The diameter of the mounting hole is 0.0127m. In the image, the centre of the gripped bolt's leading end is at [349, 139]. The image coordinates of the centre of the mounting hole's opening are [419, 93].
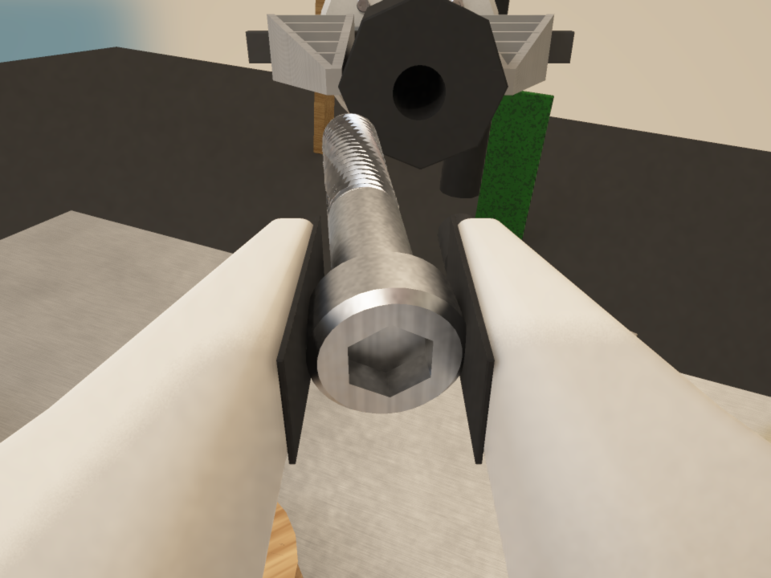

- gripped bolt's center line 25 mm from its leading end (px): [358, 189]
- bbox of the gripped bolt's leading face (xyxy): [322, 112, 376, 165]
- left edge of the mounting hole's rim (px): [392, 93]
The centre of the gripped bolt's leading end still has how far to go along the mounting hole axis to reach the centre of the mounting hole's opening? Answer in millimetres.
Unclear from nearly end-on: about 16 to 31 mm. A side view would help.
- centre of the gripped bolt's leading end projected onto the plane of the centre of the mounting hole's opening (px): [354, 118]
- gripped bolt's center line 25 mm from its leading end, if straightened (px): [341, 177]
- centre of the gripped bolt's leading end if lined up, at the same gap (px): [424, 111]
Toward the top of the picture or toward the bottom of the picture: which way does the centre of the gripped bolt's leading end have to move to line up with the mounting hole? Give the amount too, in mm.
5.8 mm up
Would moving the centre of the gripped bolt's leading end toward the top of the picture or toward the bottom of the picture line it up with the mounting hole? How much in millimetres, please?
5.8 mm up
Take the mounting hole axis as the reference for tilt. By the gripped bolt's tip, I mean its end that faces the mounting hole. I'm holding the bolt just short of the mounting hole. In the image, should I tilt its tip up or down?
Down
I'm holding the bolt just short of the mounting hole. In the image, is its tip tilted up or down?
Up
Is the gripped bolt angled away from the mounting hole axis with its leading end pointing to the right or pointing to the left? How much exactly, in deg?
7° left
